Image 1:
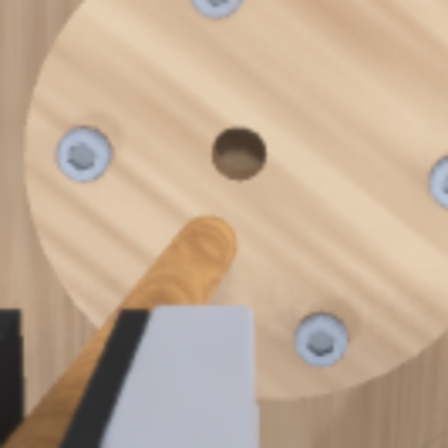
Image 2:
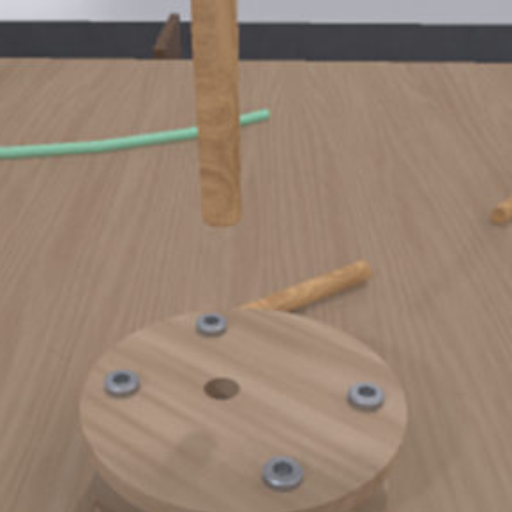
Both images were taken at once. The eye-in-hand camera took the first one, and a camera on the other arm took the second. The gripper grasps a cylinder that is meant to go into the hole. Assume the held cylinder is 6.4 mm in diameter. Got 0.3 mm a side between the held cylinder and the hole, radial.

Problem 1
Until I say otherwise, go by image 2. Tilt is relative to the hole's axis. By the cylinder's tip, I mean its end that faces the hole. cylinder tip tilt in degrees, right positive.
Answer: 3
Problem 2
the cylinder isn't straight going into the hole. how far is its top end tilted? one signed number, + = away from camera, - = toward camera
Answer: +7°
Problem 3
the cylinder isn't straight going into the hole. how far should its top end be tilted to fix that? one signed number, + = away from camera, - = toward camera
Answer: -7°
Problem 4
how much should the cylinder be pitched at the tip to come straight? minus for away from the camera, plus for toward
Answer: -7°
